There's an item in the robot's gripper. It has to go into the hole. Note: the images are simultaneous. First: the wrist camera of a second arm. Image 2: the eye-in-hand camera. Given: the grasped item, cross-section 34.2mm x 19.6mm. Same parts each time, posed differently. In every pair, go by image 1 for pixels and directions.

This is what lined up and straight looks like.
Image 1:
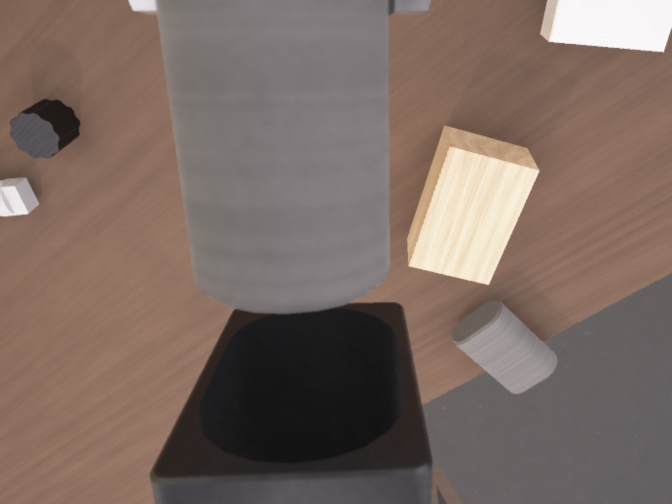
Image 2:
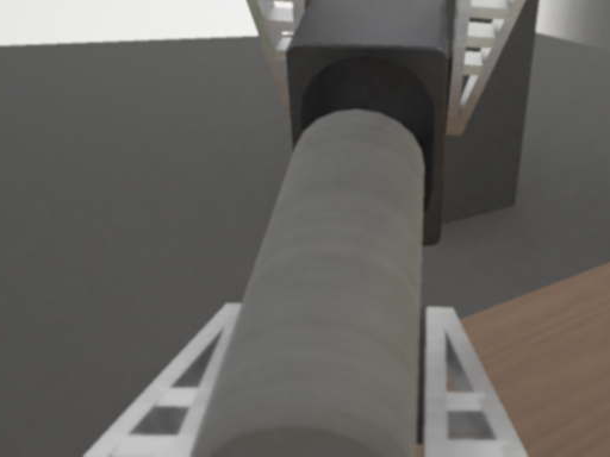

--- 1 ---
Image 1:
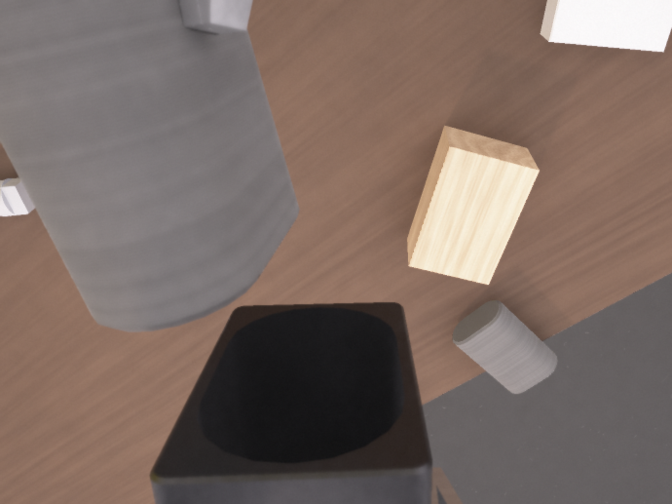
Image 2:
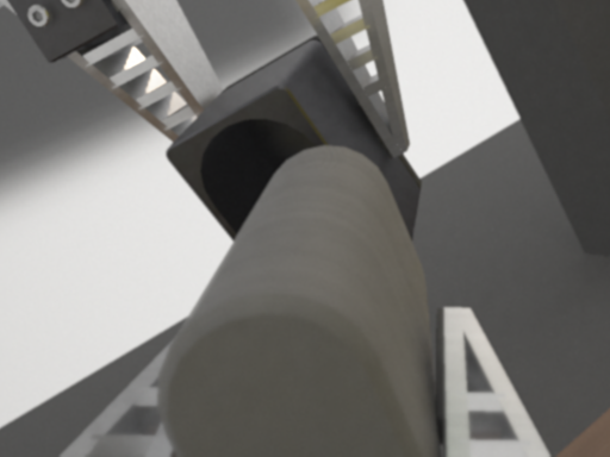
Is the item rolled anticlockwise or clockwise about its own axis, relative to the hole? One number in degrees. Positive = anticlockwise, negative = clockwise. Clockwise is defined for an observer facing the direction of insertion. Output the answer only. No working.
-10

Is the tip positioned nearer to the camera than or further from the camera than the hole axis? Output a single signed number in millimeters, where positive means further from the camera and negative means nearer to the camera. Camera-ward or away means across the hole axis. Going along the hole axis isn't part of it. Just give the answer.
7

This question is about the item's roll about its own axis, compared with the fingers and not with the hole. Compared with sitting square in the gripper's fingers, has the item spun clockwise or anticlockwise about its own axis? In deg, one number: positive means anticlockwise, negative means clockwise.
23

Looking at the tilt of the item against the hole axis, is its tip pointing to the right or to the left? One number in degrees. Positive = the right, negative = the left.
12
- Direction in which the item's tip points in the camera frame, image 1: [0.20, 0.86, 0.47]
